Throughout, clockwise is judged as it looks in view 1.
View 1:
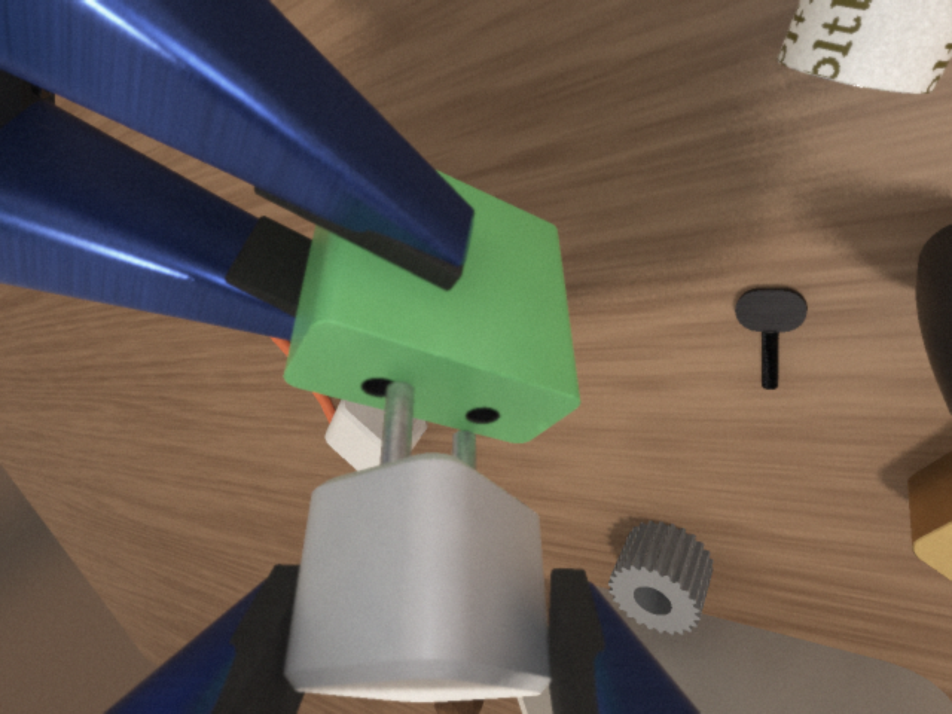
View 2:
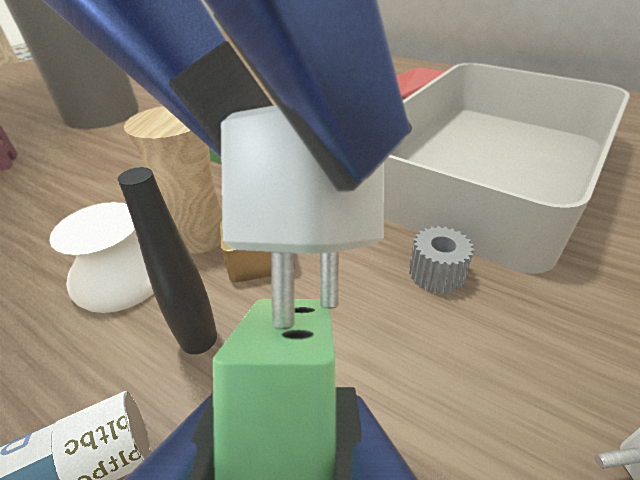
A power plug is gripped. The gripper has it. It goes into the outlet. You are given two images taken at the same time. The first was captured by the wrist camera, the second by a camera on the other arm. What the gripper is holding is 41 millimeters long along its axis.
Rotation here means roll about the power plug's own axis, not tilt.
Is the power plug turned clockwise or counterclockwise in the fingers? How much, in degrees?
30° counterclockwise
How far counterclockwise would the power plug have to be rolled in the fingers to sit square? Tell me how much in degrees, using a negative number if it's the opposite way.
-30
